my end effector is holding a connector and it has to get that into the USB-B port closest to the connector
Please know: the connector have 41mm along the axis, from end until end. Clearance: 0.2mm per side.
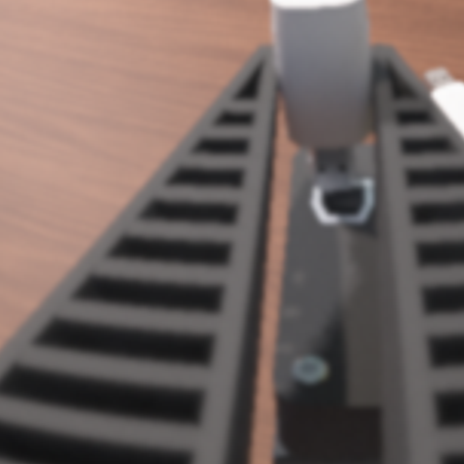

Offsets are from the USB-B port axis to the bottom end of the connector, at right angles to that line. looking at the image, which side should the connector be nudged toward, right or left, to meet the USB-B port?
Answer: right

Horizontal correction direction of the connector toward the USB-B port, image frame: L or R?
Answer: R

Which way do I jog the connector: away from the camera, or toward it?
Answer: toward

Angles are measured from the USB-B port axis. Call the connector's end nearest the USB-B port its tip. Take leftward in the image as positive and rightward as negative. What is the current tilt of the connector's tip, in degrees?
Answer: -4.0°
